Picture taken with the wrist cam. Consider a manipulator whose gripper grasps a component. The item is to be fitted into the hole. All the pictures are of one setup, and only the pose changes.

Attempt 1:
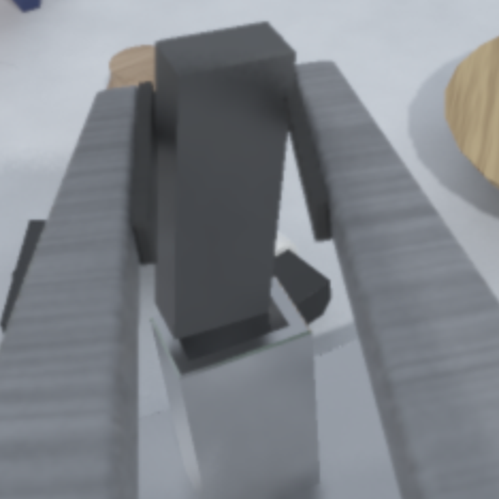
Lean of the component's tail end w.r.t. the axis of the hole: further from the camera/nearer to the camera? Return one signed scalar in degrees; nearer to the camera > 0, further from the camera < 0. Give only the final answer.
+2

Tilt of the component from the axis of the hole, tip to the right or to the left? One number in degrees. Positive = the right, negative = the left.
-8

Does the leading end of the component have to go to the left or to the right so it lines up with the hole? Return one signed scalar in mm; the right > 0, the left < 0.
+2

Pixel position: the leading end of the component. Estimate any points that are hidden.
(211, 310)

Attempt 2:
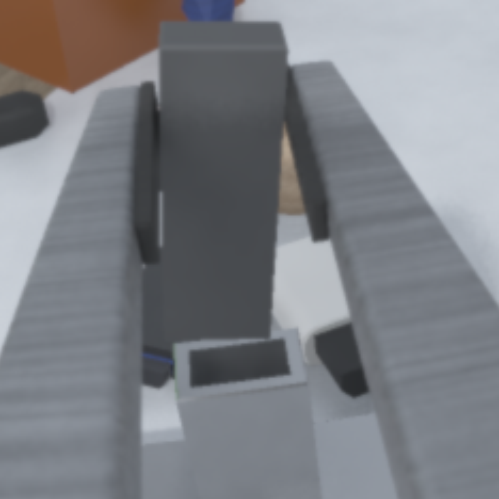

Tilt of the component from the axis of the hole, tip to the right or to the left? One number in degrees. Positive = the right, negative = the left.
-8

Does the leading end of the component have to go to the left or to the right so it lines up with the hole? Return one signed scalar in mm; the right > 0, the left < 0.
+2

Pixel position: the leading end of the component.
(215, 324)
